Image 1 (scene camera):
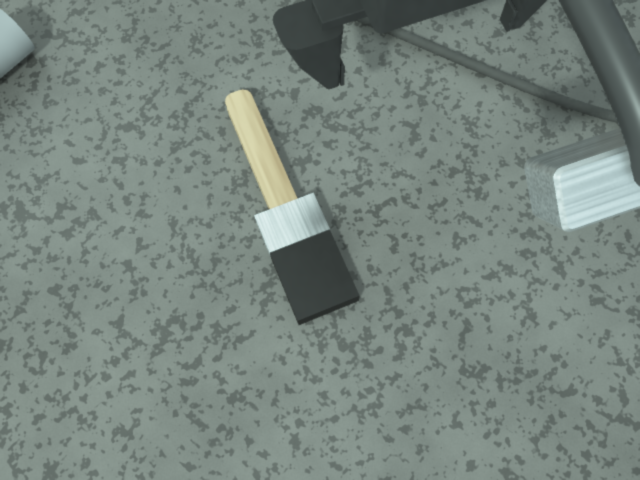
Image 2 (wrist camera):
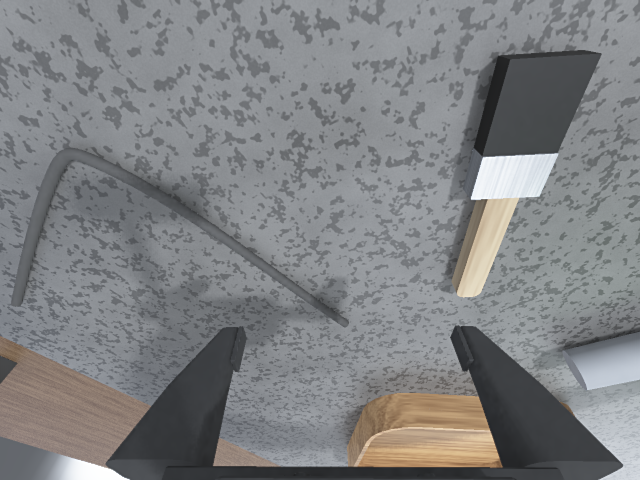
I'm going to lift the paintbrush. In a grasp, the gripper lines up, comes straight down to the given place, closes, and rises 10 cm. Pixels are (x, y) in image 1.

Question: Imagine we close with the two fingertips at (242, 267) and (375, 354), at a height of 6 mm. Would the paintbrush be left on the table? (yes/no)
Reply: yes
